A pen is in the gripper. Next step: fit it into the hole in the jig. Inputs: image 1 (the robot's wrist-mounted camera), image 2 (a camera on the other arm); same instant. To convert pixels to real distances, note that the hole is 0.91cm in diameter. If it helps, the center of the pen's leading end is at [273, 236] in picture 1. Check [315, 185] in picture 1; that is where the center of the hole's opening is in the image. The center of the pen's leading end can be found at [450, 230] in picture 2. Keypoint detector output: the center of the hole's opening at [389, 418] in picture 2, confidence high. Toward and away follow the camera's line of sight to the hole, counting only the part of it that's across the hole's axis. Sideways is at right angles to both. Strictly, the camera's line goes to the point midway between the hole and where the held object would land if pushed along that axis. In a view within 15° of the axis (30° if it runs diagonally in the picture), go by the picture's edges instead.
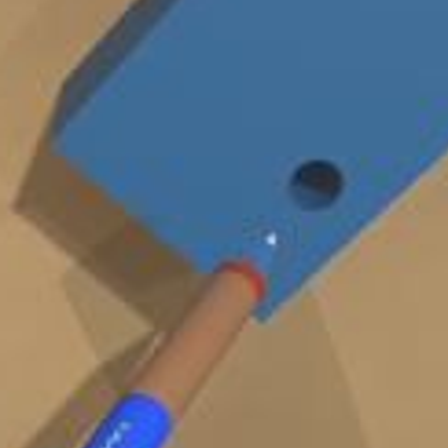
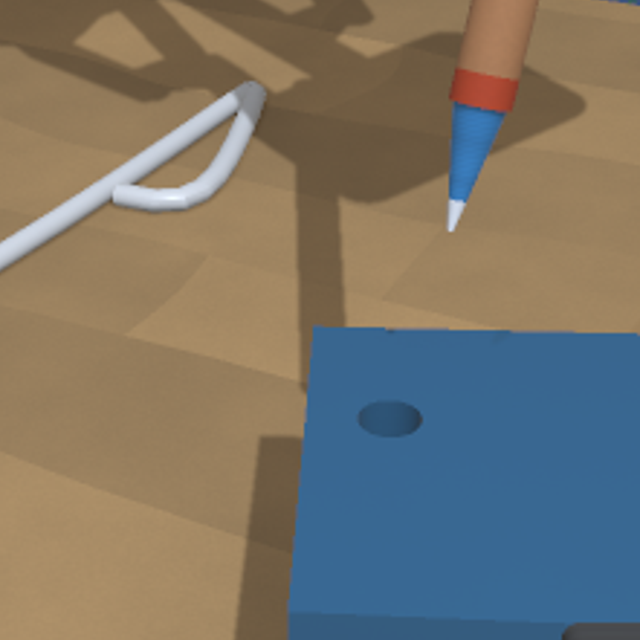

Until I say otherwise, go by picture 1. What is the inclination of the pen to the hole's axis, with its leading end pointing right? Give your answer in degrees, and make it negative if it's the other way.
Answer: +21
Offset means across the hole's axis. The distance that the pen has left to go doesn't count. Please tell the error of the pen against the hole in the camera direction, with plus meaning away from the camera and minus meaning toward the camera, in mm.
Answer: -3.2 mm
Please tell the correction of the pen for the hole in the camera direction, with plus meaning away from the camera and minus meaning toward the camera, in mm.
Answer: +3.2 mm
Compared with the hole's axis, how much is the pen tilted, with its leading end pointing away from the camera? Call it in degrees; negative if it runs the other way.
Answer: -1
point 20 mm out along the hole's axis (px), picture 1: [326, 225]
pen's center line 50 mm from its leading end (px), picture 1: [160, 393]
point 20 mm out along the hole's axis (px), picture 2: [394, 296]
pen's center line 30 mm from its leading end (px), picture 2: [504, 1]
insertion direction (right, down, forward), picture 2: [0.04, 0.81, 0.59]
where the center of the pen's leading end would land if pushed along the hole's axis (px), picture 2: [440, 399]
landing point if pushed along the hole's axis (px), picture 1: [263, 182]
